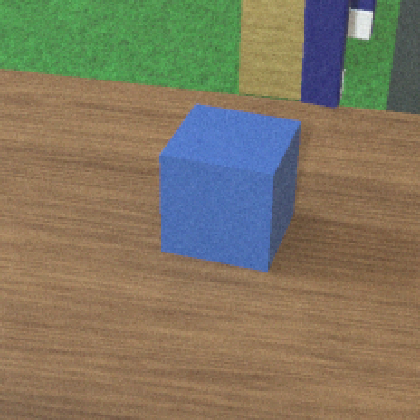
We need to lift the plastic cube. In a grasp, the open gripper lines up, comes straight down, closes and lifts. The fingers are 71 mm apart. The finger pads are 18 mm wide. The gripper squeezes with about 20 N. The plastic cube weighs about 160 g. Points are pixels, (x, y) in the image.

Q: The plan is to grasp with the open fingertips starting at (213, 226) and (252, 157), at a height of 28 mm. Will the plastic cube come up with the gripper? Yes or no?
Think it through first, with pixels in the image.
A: Way in: clear.
The fingers overlap it by 29 mm from their tips.
Width at the pads: 56 mm
Once gripped, the pads press on it head-on.
Weight: about 160 g
Center of mass: (231, 186), 2 mm horizontally from the middle of where it's gripped
The pads can hold that.
Answer: Yes
